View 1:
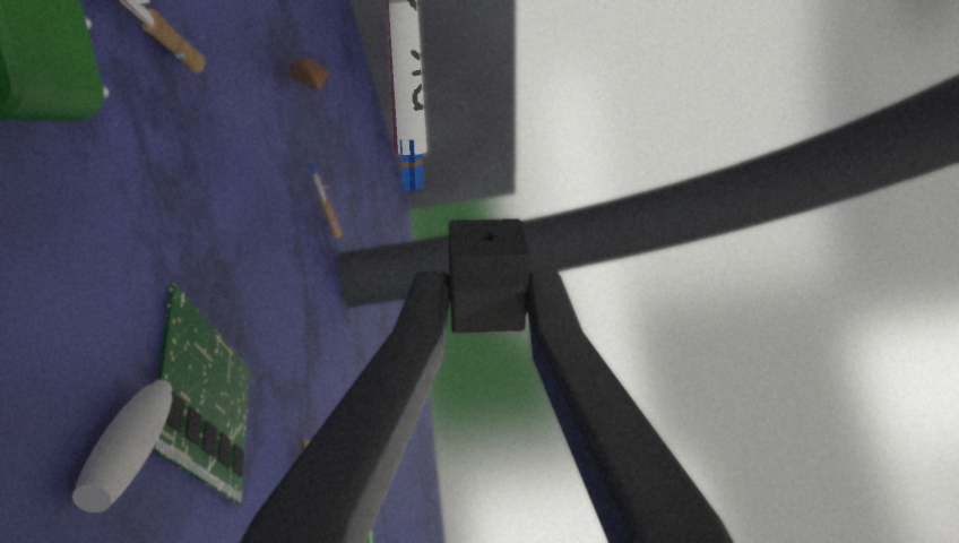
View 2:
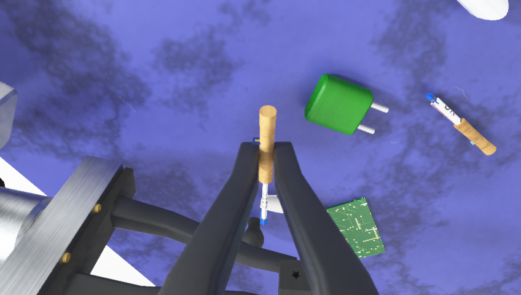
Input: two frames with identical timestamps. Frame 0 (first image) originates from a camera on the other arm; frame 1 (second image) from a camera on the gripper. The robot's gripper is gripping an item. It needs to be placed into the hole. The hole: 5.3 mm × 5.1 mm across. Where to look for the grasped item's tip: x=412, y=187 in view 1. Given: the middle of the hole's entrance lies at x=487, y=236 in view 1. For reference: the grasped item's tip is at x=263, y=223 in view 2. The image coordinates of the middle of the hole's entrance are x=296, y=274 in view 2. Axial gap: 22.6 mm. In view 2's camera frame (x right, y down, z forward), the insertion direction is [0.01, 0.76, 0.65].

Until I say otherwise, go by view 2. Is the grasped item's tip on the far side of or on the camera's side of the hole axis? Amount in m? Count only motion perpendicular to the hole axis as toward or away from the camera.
Far side, 0.0164 m
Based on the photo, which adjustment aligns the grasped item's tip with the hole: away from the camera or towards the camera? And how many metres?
Towards, 0.0164 m
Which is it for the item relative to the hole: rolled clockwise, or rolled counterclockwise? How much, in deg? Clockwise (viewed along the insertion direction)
Can't tell exactly from this view: somewhere between 11° clockwise and 19° counterclockwise. I'd look again from closer, or from another side.
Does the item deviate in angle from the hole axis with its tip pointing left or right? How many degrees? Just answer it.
Left, 1°
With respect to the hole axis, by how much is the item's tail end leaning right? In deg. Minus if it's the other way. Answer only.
+1
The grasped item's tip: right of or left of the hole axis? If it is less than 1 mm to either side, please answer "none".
Left
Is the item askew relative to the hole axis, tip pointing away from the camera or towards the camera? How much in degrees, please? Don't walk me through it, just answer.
0°
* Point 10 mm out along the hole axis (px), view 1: x=488, y=199
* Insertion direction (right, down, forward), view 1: [-0.01, 0.84, 0.54]
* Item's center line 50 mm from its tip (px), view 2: x=266, y=155
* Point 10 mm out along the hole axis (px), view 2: x=297, y=264
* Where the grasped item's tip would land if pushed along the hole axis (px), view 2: x=263, y=246
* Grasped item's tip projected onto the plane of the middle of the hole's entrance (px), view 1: x=417, y=281
